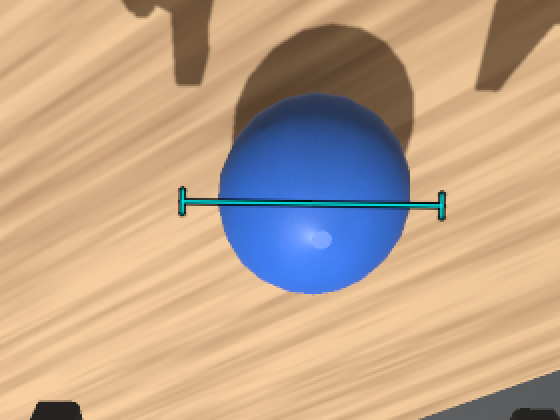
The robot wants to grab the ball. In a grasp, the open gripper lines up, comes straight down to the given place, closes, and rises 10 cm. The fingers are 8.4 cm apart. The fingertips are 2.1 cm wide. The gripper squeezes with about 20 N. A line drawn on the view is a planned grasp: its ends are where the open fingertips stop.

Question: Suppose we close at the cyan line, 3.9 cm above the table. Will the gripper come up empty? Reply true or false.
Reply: false
